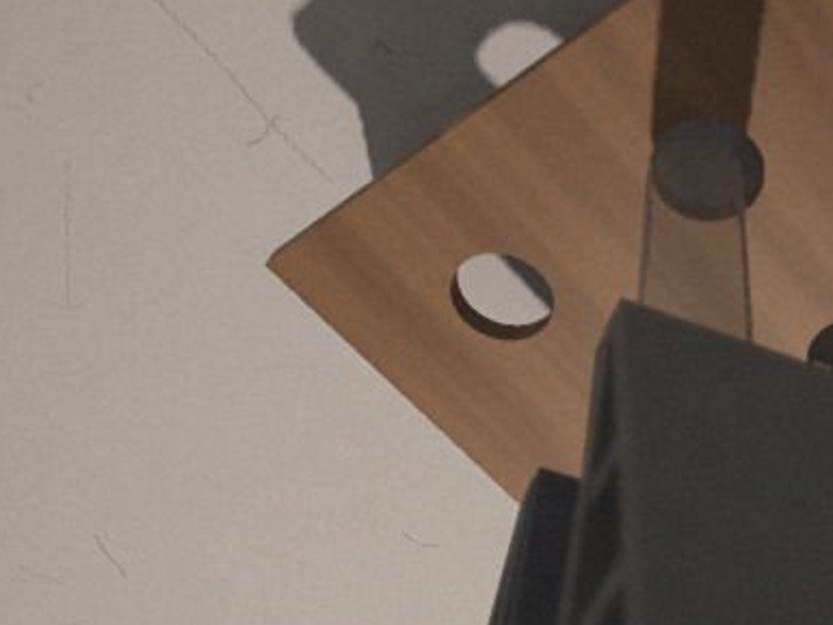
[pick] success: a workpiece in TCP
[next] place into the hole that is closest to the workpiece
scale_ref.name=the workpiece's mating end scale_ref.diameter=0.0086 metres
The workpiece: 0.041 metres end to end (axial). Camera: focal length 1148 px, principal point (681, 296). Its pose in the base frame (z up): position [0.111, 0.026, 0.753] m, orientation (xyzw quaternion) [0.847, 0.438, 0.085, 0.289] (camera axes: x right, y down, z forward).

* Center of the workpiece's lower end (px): (694, 176)
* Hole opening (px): (707, 171)
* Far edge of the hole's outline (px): (697, 220)
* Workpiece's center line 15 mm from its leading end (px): (694, 270)
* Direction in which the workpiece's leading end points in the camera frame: [0.01, -0.58, 0.81]
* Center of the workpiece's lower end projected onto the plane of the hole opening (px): (696, 167)

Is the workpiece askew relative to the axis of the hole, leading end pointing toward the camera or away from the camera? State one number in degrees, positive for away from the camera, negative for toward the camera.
0

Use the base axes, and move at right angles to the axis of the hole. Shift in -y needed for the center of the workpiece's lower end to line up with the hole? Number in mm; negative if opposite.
-0.5

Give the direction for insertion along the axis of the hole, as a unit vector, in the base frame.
[0.00, 0.00, -1.00]

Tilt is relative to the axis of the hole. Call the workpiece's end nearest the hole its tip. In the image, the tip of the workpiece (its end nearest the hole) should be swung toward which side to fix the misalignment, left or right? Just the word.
right

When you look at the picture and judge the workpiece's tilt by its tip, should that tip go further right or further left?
The tip should go further right.

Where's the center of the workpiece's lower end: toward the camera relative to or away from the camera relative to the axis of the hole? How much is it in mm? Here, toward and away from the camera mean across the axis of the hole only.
0.2 mm toward

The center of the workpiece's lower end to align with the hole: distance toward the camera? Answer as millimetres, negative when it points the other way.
-0.2

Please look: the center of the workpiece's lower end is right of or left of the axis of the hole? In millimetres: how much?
1.0 mm left

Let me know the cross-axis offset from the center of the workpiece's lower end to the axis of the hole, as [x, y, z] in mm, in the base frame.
[0.9, 0.5, 0.0]

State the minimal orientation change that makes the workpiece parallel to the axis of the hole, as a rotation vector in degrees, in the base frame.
[4, -4, 0]
